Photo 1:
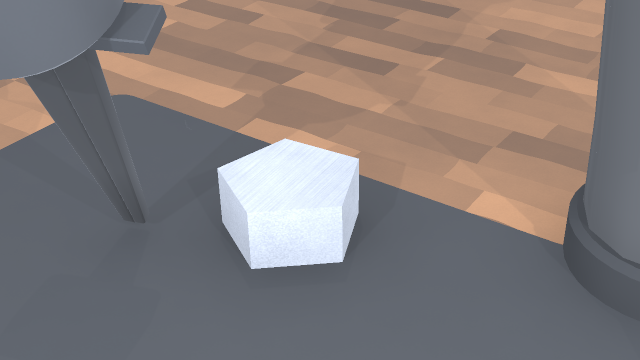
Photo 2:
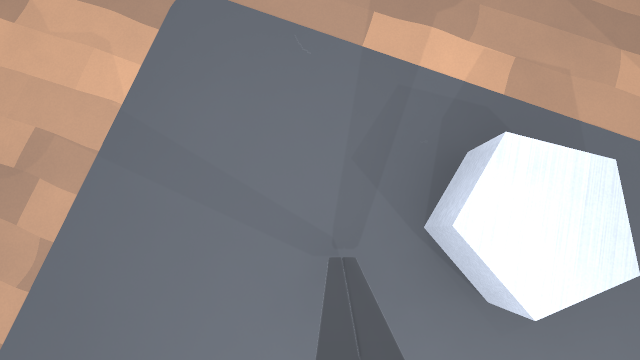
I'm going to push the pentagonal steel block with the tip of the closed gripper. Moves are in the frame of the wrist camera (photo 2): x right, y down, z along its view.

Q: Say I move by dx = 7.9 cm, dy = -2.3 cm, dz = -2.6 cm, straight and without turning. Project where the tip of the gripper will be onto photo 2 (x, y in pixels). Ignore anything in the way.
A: (615, 207)

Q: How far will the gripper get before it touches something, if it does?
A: About 3.6 cm

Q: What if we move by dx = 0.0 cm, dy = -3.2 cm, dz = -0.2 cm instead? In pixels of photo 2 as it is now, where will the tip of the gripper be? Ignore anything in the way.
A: (342, 178)
